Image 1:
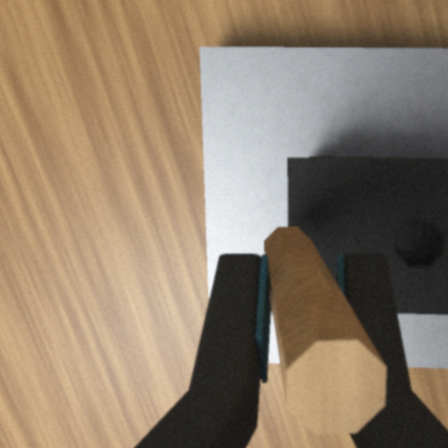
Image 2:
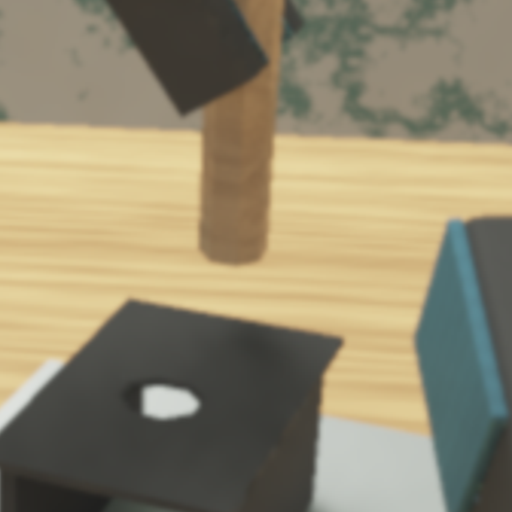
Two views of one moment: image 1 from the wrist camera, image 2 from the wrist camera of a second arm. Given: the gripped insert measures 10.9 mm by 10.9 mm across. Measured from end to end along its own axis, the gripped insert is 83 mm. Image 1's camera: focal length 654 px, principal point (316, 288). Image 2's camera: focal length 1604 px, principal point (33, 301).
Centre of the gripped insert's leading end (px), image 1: (287, 250)
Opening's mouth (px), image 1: (420, 243)
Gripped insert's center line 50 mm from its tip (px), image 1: (307, 307)
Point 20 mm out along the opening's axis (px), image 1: (429, 263)
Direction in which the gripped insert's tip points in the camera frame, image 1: [-0.11, -0.24, 0.97]
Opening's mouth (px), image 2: (161, 396)
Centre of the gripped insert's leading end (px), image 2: (232, 248)
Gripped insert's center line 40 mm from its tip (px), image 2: (243, 30)
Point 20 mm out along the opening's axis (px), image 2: (165, 279)
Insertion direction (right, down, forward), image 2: [0.00, 0.91, 0.41]
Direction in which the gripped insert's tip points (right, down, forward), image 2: [0.03, 0.83, 0.56]
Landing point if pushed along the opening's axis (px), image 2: (228, 319)
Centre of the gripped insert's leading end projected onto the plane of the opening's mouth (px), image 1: (292, 238)

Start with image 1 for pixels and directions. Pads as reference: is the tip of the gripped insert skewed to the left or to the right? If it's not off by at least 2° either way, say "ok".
Left

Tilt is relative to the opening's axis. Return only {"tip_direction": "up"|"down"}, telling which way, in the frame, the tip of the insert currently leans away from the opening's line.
{"tip_direction": "down"}

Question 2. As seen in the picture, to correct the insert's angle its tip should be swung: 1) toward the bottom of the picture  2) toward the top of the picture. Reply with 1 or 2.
2

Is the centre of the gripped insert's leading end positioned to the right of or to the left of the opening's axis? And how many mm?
Left, 32 mm

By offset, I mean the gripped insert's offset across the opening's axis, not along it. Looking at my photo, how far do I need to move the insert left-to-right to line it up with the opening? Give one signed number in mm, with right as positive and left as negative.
+32 mm

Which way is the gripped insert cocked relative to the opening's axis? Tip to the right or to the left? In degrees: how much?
Left, 9°

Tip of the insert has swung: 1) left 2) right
1

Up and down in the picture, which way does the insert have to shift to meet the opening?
Down

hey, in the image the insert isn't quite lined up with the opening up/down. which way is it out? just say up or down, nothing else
up

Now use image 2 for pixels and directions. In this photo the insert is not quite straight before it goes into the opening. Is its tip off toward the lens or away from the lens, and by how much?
Away from the lens, 10°
